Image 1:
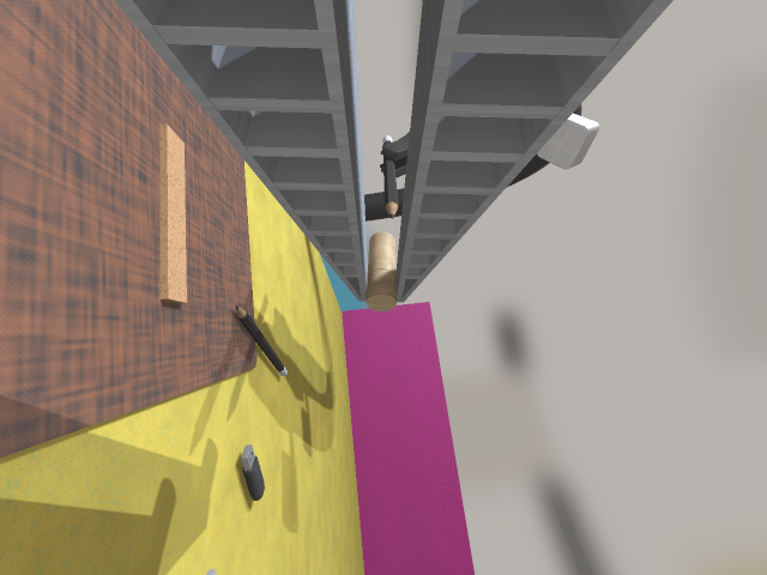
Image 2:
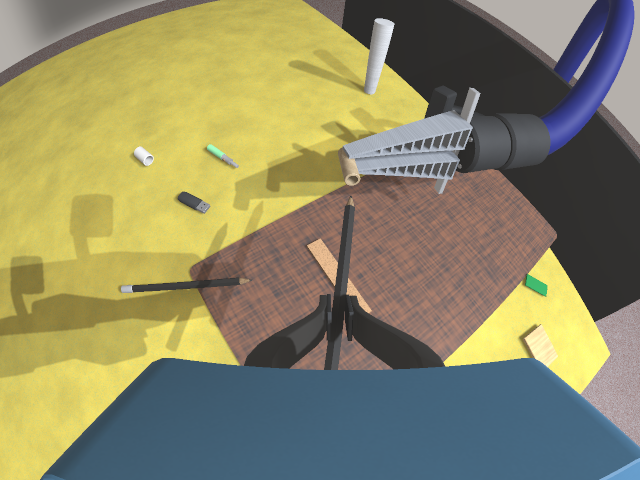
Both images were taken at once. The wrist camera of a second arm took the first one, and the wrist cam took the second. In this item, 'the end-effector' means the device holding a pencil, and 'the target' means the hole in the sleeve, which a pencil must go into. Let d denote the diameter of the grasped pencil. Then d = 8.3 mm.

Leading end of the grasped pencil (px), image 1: (392, 218)
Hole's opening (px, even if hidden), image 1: (382, 241)
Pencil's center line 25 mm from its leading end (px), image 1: (391, 198)
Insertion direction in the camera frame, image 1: [-0.01, 0.80, -0.59]
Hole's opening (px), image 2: (352, 180)
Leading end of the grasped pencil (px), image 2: (351, 195)
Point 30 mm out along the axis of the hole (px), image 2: (359, 207)
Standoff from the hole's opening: 0.0231 m
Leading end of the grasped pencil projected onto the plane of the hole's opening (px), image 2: (345, 175)
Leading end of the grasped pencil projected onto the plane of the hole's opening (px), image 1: (392, 249)
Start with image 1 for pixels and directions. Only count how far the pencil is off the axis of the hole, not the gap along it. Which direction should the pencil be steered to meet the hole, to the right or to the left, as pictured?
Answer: It should be steered to the left.
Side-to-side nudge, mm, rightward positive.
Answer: -5.1 mm
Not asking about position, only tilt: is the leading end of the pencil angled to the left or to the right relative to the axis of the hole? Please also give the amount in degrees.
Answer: 1° right
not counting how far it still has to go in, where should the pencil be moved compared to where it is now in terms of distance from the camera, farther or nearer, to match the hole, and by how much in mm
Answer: nearer, 5.9 mm
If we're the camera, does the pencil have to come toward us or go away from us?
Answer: toward us
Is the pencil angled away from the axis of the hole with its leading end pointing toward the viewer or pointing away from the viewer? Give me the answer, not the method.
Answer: Toward
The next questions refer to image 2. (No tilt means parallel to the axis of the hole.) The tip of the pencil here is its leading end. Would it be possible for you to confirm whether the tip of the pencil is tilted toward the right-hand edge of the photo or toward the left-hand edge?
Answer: It is tilted toward the right-hand edge.
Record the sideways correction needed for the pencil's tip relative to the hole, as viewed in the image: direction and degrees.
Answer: Left, 14°
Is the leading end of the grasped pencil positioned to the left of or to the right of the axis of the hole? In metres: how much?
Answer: 0.0040 m left
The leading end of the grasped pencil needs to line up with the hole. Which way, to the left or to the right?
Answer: Right
